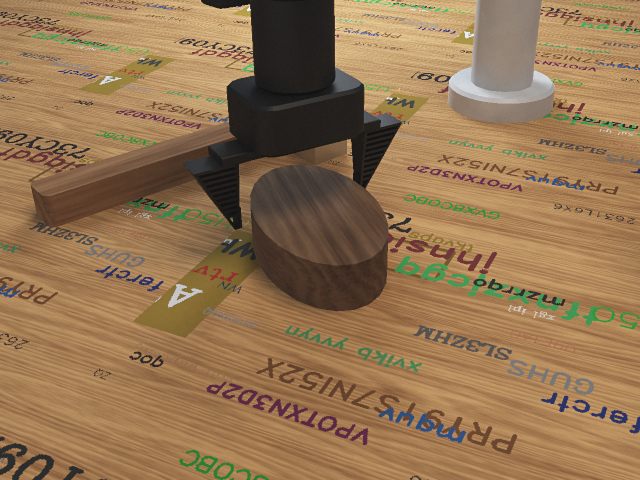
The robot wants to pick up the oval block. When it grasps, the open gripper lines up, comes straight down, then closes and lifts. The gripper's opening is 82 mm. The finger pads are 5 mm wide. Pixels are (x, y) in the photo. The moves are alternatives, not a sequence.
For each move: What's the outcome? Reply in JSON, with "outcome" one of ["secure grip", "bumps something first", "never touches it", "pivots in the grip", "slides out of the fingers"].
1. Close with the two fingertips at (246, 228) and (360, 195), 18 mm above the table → {"outcome": "secure grip"}
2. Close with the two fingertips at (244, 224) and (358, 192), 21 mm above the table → {"outcome": "secure grip"}
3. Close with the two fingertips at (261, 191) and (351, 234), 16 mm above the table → {"outcome": "bumps something first"}
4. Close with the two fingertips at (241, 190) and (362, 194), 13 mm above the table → {"outcome": "slides out of the fingers"}
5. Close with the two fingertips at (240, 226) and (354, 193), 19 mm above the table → {"outcome": "secure grip"}
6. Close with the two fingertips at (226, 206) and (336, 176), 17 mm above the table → {"outcome": "slides out of the fingers"}
